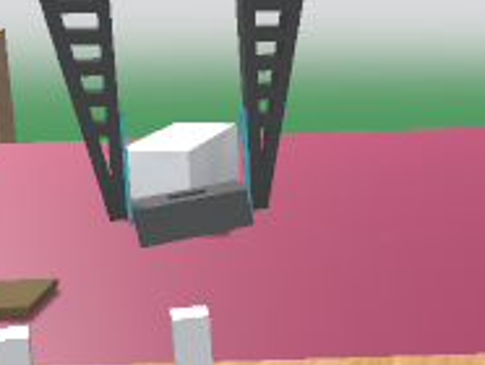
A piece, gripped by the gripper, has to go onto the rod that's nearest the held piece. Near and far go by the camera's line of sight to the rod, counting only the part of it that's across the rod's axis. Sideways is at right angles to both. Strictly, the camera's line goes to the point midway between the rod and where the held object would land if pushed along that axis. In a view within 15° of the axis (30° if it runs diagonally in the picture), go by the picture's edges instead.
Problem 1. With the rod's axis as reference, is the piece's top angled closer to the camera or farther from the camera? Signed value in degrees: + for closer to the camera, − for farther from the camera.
-7
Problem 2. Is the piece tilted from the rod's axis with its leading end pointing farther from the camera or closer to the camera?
Closer
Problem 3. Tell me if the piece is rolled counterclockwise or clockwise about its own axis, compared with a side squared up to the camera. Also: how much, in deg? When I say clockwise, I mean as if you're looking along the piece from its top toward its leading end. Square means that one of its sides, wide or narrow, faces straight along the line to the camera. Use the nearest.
2 degrees counterclockwise
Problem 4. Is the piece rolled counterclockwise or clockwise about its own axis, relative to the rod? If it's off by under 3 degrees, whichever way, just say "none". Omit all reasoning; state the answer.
none
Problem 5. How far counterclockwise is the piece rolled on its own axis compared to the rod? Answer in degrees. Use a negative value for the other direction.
0
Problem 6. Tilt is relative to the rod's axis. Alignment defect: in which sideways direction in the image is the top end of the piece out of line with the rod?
Left
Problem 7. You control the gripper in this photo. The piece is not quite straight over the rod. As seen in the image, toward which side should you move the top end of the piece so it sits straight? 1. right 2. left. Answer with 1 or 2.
1
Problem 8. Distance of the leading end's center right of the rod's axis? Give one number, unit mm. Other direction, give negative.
3
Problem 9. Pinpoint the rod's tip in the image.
(189, 312)
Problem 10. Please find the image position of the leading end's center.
(195, 230)
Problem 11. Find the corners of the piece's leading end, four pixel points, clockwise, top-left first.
(138, 234), (243, 213), (254, 225), (140, 248)
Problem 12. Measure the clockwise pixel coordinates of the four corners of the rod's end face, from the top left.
(170, 309), (206, 305), (209, 315), (172, 319)
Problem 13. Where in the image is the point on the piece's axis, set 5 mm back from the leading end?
(190, 210)
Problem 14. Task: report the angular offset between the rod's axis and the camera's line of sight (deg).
72
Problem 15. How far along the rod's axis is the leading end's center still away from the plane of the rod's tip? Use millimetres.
21 mm
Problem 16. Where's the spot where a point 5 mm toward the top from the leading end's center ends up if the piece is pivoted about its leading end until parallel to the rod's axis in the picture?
(193, 210)
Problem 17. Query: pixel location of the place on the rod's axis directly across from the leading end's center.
(183, 231)
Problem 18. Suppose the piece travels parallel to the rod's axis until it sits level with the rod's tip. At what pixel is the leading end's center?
(200, 311)
